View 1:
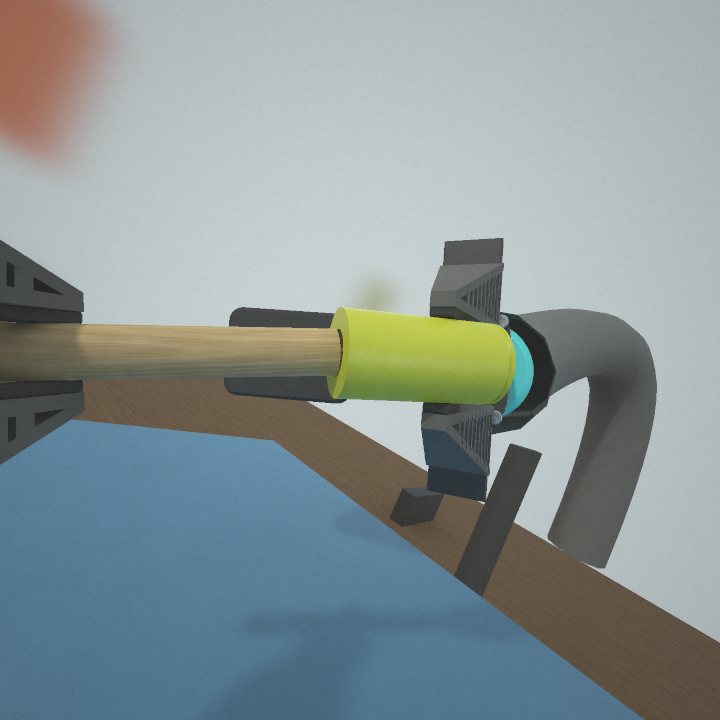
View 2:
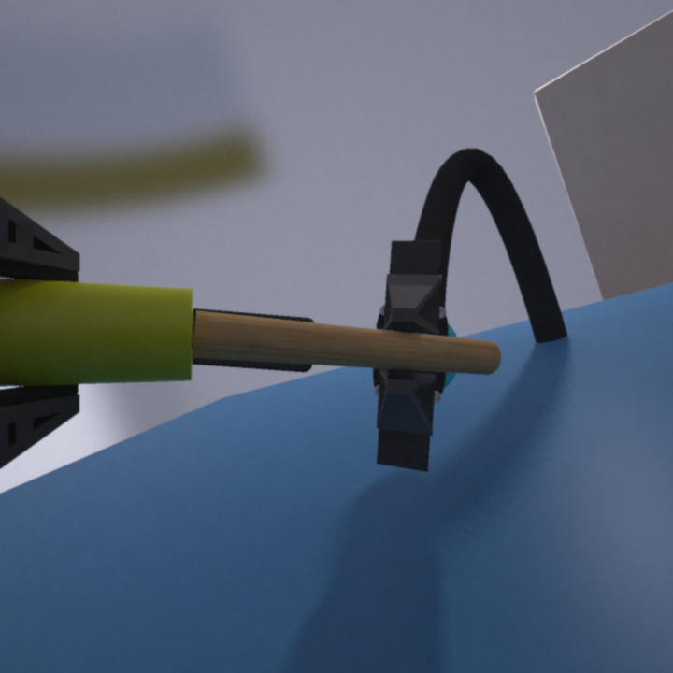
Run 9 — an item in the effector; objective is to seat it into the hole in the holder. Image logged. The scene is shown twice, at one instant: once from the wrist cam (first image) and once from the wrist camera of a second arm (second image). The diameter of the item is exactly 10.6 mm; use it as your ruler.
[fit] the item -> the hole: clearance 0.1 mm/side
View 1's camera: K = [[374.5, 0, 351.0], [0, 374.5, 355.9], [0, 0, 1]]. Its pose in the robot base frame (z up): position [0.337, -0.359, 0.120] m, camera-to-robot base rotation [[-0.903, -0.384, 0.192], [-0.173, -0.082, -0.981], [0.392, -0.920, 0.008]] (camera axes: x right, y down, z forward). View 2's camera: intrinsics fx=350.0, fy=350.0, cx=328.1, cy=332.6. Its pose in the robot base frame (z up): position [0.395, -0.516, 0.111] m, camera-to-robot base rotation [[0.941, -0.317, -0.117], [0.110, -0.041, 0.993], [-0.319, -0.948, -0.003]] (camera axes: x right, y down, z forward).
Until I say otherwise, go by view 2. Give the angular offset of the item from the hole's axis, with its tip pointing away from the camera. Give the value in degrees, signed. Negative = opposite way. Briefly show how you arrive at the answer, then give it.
Tip at (194, 334)
50 mm back along its center line: (389, 349)
If it were straight, that would be at (389, 336)
The difference has a component of 0.3 px further from the camera
At about 1.86 px/mm, that's 0.3 / 1.86 = 0.2 mm
Its back end leans asin(0.2 / 50) = 0° that way
Answer: 0
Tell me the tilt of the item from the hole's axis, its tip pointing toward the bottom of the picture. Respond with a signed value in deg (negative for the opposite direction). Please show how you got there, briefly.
Tip at (194, 334)
50 mm back along its center line: (389, 349)
If it were straight, that would be at (389, 336)
The difference has a component of 13.3 px toward the bottom of the picture
At about 3.65 px/mm, that's 13.3 / 3.65 = 3.6 mm
Its back end leans asin(3.6 / 50) = 4° that way, so its tip points toward the top of the picture
Answer: -4
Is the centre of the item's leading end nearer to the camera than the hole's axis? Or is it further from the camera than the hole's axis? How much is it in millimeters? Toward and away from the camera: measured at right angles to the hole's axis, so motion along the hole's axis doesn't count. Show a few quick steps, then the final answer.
View 2: tip at (194, 334), hole at (192, 334)
View 1: tip at (334, 352), hole at (336, 352)
Let g be the gap along the axis, d the offset away from view 2's camera, and s the offset downward in view 2
s ≈ -0.1 mm
In view 2 it looks 0.5 mm out along the axis: 1.0 g + 0.02 d = 0.5
In view 1 it looks 0.5 mm out along the axis: 0.97 g - 0.24 d - 0.01 s = 0.5
Solving: g = 0.5 mm, d = -0.1 mm
Answer: nearer, 0.1 mm
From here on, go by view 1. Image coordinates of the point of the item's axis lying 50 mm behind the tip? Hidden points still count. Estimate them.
(74, 351)
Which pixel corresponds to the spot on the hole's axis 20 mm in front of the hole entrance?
(244, 345)
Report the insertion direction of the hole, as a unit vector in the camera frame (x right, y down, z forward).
[0.96, 0.07, 0.28]
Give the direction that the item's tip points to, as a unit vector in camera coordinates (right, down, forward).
[0.96, 0.00, 0.28]
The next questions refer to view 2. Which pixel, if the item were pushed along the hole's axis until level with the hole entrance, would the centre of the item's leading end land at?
(192, 334)
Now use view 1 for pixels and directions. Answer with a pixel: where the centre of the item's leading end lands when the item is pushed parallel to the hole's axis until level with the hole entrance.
(336, 352)
